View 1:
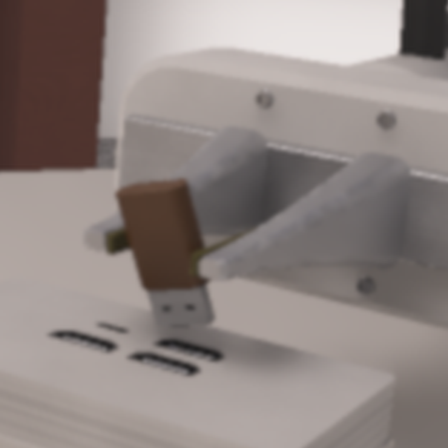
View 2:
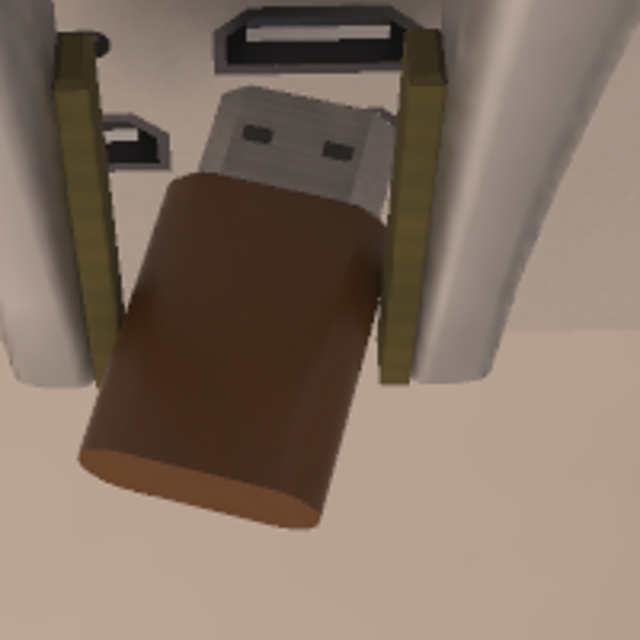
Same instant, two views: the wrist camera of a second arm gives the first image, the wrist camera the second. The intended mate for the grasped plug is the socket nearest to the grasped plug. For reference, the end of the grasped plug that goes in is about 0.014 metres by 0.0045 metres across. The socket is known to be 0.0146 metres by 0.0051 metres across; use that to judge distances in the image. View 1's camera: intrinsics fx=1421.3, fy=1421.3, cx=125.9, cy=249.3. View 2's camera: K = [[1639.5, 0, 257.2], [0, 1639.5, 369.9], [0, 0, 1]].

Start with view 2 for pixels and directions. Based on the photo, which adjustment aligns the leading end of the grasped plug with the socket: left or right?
right
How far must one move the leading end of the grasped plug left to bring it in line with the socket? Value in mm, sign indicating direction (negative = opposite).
-0.8
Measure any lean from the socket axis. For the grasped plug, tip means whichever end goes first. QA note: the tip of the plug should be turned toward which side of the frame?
Left
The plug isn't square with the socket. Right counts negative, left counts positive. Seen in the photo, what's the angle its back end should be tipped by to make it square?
-16.4°
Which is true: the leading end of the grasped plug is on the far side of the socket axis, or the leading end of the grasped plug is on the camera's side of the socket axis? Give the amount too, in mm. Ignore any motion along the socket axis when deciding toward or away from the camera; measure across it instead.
far side, 1.1 mm
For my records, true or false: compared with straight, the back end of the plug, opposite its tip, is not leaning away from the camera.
False
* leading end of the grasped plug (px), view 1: (188, 321)
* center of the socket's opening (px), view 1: (190, 349)
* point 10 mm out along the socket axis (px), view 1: (194, 306)
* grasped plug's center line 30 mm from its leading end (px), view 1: (152, 194)
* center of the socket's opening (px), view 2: (318, 40)
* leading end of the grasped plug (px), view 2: (311, 112)
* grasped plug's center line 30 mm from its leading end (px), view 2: (204, 468)
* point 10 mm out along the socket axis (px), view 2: (322, 133)
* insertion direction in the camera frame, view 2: [-0.01, -0.82, 0.58]
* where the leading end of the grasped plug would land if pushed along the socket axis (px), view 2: (309, 51)
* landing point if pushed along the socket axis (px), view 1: (185, 349)
